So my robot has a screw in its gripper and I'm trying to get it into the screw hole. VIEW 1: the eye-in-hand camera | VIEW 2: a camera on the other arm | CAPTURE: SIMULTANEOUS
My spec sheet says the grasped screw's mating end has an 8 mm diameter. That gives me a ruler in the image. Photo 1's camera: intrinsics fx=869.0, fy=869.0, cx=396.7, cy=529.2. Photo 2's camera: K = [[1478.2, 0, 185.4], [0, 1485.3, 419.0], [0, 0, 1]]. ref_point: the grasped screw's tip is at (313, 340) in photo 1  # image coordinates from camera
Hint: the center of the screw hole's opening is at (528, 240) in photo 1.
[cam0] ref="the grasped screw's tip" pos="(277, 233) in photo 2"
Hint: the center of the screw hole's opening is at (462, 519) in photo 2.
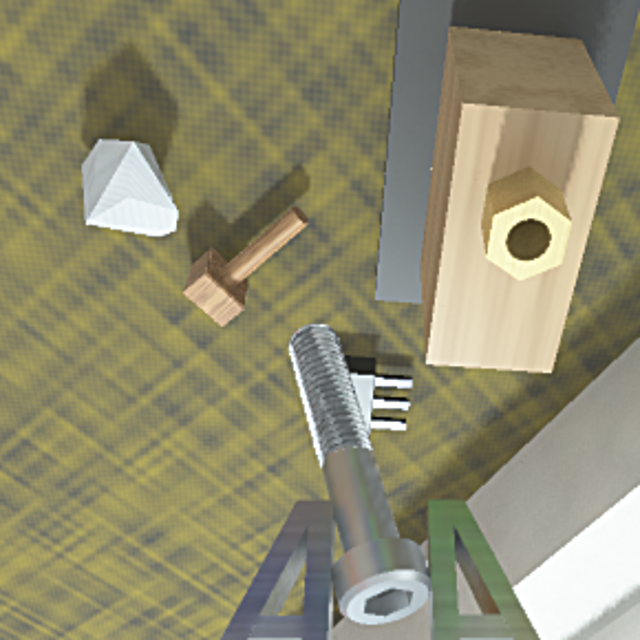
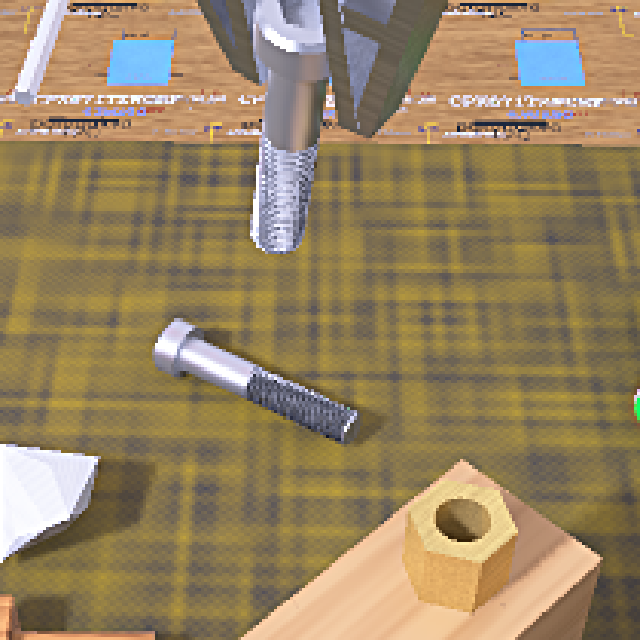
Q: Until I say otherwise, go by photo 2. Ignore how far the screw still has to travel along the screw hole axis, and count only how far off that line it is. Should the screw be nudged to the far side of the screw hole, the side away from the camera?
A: No
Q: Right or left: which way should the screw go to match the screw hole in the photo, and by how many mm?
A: Right, 30.7 mm
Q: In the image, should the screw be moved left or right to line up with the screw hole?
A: Right
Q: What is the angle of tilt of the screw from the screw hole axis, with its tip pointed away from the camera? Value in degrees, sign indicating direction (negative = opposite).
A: 16
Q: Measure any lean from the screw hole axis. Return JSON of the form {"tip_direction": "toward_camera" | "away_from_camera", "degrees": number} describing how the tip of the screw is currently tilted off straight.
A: {"tip_direction": "away_from_camera", "degrees": 16}
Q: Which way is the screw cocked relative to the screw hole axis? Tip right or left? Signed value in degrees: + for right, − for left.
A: -6
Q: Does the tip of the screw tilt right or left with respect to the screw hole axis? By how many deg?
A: 6° left
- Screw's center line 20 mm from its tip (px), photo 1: (340, 435)
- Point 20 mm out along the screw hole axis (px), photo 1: (542, 297)
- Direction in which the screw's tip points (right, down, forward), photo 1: [-0.25, -0.81, 0.54]
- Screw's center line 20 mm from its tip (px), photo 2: (288, 152)
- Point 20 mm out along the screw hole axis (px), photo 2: (476, 431)
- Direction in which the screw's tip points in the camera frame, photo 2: [-0.02, 0.44, 0.90]
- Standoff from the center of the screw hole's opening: 34.9 mm
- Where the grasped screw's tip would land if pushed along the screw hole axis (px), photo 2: (276, 396)
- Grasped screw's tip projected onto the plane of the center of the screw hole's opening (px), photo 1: (323, 234)
